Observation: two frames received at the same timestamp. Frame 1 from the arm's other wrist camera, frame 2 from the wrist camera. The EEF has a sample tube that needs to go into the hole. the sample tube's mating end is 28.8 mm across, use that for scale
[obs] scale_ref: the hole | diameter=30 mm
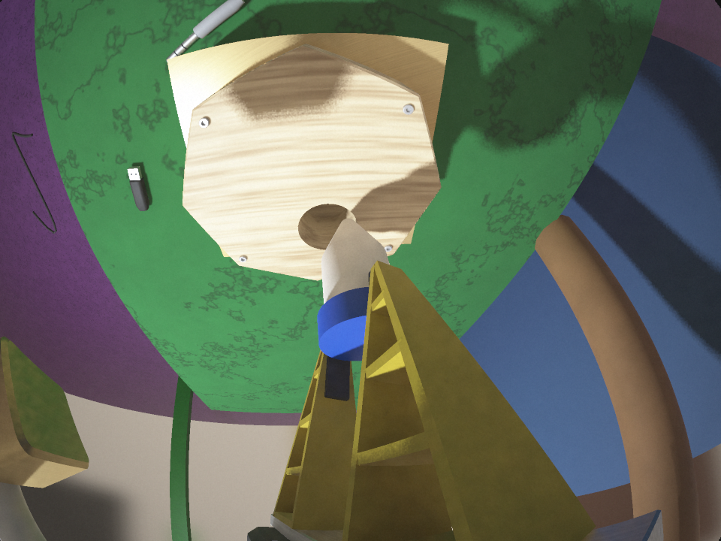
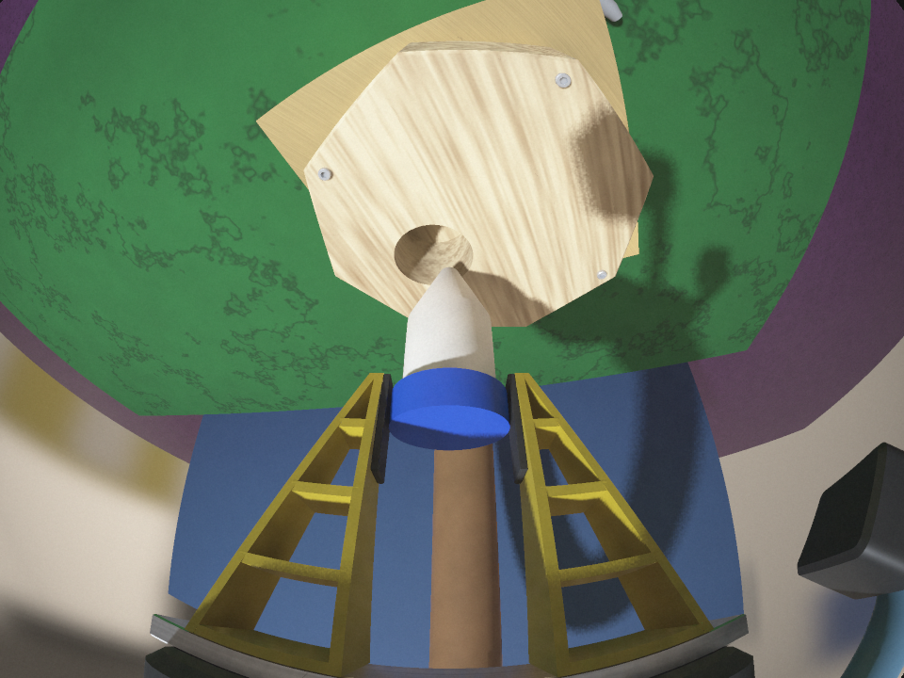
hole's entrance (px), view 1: [327, 228]
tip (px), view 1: [347, 224]
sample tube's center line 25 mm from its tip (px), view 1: [354, 259]
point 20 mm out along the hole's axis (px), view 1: [330, 256]
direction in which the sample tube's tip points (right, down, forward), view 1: [-0.13, -0.75, 0.65]
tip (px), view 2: [449, 273]
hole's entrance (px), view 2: [433, 257]
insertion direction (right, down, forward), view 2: [0.00, -0.81, 0.59]
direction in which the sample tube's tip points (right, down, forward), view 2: [0.00, -0.81, 0.59]
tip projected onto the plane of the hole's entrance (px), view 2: [449, 273]
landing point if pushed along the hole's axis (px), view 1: [347, 223]
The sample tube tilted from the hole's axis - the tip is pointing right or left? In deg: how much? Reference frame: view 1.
0°
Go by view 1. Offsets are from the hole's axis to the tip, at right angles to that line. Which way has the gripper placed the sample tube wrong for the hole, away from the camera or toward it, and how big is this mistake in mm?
Toward the camera, 1.2 mm.
